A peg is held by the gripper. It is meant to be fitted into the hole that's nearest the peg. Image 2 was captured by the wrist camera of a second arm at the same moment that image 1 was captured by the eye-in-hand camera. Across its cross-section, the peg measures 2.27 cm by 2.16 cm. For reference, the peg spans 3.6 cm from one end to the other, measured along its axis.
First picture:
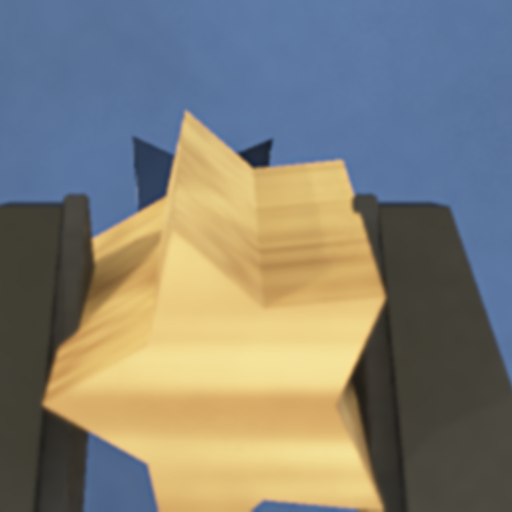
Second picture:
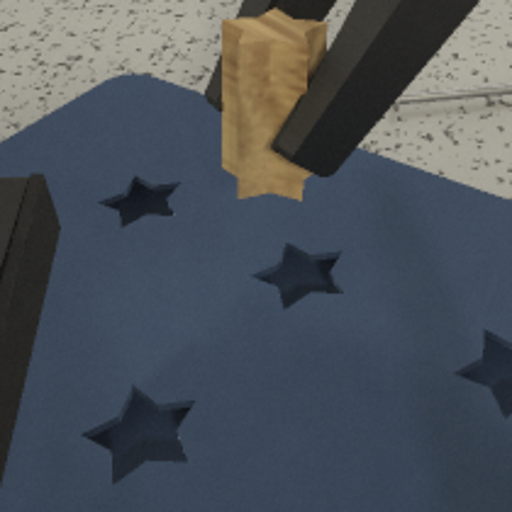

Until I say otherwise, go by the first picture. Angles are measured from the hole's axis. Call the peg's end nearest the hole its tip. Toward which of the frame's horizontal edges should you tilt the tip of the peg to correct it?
Toward the bottom edge
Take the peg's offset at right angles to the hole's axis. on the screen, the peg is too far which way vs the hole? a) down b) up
b
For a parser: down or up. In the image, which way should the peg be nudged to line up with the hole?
down
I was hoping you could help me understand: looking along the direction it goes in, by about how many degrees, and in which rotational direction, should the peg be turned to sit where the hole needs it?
17° counterclockwise
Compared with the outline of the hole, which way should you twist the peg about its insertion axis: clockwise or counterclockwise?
Twist it counterclockwise.
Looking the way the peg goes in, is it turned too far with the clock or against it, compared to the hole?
With it
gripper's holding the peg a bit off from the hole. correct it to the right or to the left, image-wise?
to the left
